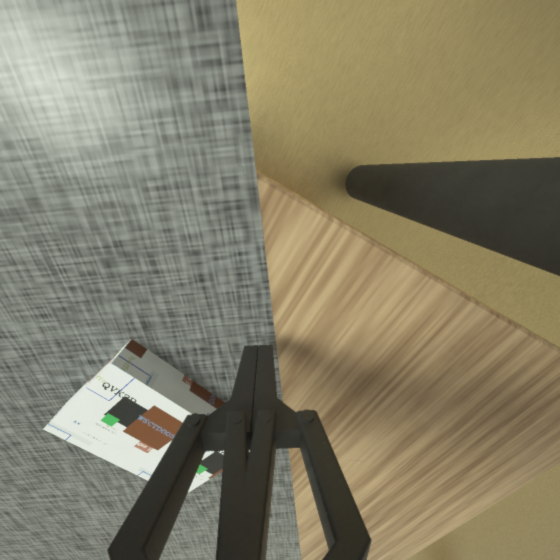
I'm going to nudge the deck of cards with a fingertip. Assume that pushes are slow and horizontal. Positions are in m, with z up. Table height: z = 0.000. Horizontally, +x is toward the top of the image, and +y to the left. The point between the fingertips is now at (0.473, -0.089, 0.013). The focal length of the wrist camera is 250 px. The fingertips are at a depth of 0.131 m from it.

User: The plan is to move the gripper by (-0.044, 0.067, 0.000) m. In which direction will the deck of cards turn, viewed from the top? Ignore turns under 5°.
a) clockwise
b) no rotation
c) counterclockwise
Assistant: c

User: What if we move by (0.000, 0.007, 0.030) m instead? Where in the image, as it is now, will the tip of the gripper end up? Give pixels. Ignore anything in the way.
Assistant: (237, 401)

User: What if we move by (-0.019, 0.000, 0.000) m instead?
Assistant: (260, 380)
